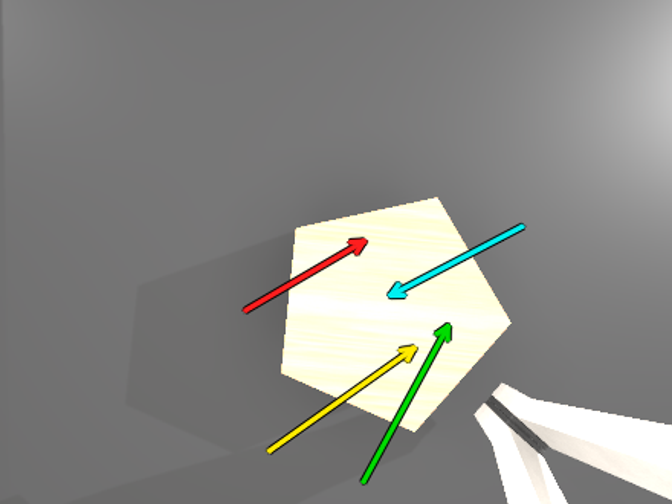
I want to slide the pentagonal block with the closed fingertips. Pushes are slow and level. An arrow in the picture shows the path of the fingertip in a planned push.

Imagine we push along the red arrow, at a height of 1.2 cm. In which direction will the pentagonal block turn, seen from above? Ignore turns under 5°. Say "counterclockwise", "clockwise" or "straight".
clockwise
